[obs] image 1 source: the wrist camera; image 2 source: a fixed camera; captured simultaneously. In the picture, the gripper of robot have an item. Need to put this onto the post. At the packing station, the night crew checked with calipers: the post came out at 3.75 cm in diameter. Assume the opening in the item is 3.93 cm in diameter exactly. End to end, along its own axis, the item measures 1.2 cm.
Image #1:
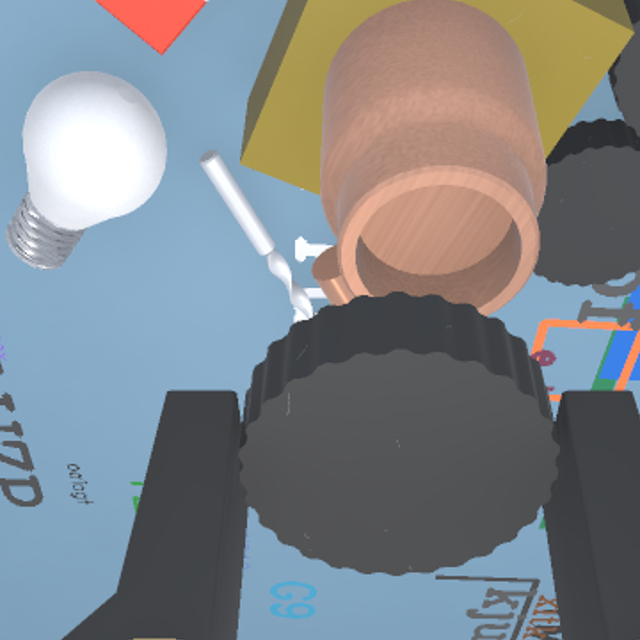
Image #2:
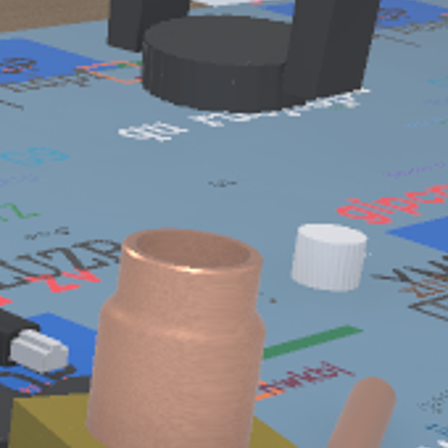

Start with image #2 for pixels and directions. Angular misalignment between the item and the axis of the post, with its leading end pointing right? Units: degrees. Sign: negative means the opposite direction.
3
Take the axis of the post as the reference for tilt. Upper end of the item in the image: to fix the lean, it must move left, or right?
right
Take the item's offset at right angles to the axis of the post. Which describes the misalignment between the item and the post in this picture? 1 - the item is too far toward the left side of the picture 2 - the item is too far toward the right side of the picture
2
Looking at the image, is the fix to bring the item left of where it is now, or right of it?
The fix is to bring it left.
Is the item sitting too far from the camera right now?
No
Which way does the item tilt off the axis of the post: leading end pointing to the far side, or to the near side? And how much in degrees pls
far side, 5°
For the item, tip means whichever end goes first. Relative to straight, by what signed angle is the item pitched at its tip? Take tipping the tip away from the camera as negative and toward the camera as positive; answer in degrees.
-5°
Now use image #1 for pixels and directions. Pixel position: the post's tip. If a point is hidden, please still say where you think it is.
(438, 256)
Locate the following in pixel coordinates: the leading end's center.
(395, 417)
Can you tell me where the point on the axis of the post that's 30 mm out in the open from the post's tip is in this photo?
(447, 372)
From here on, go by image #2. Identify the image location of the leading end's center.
(229, 86)
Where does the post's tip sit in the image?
(192, 248)
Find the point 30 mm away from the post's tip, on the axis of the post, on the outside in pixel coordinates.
(208, 138)
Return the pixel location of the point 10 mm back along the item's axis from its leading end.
(232, 47)
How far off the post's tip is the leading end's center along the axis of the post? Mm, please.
47.0 mm
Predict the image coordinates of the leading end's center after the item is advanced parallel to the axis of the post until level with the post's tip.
(204, 262)
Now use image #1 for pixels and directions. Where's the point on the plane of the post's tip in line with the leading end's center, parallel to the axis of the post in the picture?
(389, 222)
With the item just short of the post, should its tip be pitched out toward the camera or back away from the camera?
Out toward the camera
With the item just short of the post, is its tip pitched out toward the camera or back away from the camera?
Back away from the camera
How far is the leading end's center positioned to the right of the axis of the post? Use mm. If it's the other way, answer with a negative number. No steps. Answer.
-8.5
